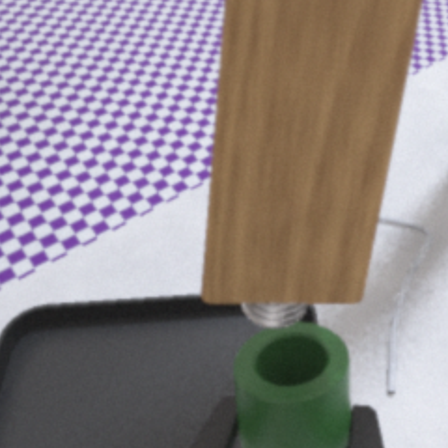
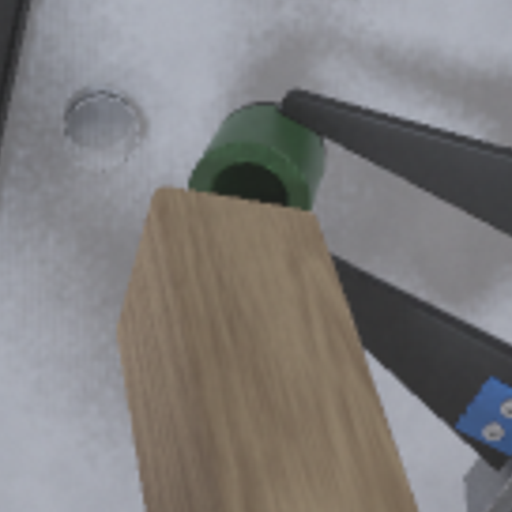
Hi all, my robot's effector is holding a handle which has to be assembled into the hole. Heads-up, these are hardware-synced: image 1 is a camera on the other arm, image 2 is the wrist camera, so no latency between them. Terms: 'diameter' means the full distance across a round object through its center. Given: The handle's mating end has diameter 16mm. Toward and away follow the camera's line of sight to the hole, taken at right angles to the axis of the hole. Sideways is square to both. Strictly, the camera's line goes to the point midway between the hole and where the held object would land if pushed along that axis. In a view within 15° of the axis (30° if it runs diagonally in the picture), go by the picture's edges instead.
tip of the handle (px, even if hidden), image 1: [274, 301]
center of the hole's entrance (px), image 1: [291, 357]
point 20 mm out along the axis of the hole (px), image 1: [287, 283]
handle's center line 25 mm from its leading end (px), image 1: [285, 226]
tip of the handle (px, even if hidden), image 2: [206, 230]
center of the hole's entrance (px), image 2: [248, 200]
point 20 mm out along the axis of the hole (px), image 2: [227, 245]
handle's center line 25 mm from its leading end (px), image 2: [221, 288]
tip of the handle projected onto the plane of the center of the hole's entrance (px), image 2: [220, 204]
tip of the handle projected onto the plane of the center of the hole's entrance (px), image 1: [277, 343]
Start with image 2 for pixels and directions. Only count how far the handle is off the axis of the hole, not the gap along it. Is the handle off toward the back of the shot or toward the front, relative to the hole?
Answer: Toward the back
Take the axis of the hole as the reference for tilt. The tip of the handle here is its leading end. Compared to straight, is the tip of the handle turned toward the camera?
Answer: No
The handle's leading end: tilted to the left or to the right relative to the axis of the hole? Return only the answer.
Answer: left
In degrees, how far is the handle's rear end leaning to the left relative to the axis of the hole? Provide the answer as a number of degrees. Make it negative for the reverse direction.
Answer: -16.9
